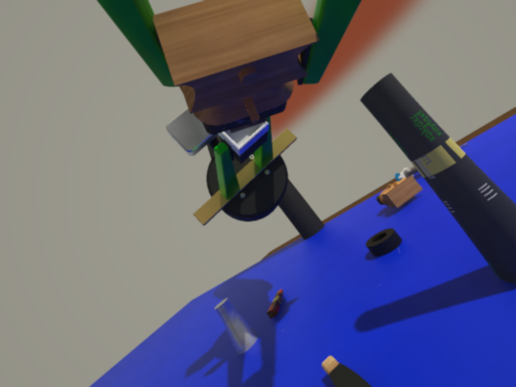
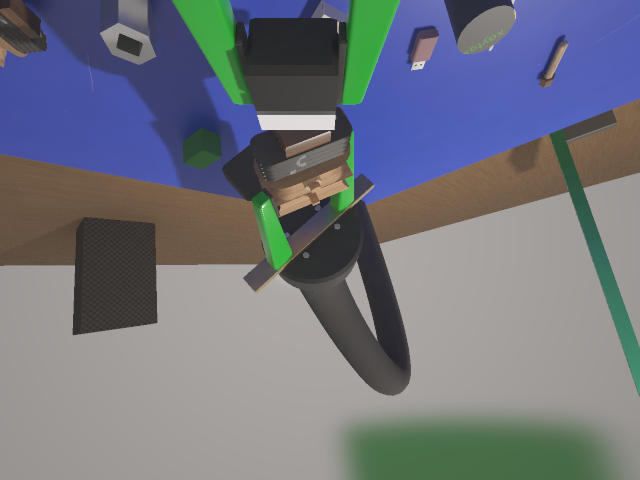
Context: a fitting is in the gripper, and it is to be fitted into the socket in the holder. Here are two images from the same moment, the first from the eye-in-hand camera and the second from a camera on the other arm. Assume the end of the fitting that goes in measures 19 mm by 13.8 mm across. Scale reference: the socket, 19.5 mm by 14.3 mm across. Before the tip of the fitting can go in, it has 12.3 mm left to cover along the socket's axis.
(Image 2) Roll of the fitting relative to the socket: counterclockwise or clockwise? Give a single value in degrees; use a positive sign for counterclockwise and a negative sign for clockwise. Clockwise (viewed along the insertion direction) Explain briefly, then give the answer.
Across its tip, its midline runs from x=279, y=133 to x=322, y=117
Matched to the socket, that would run from x=277, y=124 to x=324, y=125
So it's rolled about 24° clockwise
So: -24

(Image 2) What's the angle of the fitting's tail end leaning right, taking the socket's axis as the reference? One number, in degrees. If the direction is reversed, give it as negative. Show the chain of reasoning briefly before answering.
Tip at x=301, y=125
50 mm back along its center line: x=304, y=182
If it were straight, that would be at x=307, y=183
The difference has a component of 2.6 px left
At about 1.81 px/mm, that's 2.6 / 1.81 = 1.4 mm
Its tail end leans asin(1.4 / 50) = 2° that way, so its tip points right
So: -2

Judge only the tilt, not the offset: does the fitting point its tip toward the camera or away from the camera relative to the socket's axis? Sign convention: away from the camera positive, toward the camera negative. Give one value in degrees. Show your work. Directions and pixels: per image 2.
Tip at x=301, y=125
50 mm back along its center line: x=304, y=182
If it were straight, that would be at x=307, y=183
The difference has a component of 1.5 px away from the camera
At about 1.66 px/mm, that's 1.5 / 1.66 = 0.9 mm
Its tail end leans asin(0.9 / 50) = 1° that way, so its tip points toward the camera
So: -1

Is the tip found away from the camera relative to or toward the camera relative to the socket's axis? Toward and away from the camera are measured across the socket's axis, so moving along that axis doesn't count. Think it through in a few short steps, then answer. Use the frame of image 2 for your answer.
Image 2: tip at x=301, y=125, socket at x=298, y=106
Image 1: tip at x=244, y=116, socket at x=242, y=126
Let g be the gap along the axis, d the offset away from image 2's camera, and s the offset to the right in image 2
s ≈ 0.2 mm
In image 2 it looks 6.5 mm out along the axis: 0.64 g - 0.77 d = 6.5
In image 1 it looks 1.2 mm across the axis (right is positive): 0.54 d + 0.84 s = 1.2
Solving: g = 12.5 mm, d = 1.9 mm
So: away

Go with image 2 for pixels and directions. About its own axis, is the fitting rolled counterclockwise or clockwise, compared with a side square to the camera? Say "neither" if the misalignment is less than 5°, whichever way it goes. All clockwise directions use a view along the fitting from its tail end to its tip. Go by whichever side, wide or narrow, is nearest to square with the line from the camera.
clockwise

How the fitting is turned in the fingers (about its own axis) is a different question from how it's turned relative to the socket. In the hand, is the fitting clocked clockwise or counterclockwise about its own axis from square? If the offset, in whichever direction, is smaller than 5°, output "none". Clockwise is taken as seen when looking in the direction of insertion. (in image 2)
counterclockwise
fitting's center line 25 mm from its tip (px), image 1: x=241, y=85
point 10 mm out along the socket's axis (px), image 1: x=241, y=116
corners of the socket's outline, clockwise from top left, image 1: x=221, y=128, x=246, y=107, x=263, y=123, x=239, y=145
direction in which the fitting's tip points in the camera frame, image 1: [-0.01, 0.18, 0.98]
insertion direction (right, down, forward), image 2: [0.00, -0.26, -0.97]
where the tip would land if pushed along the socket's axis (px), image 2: x=299, y=102
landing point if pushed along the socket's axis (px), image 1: x=245, y=128

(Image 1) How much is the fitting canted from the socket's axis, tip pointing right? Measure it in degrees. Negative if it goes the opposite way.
+1

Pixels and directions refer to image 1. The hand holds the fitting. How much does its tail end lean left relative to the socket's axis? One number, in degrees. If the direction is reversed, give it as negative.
+1

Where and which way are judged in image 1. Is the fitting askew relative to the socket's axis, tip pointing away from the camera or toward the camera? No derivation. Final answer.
away

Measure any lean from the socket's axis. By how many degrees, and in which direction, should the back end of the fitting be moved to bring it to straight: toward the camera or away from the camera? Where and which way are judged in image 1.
2°, away from the camera
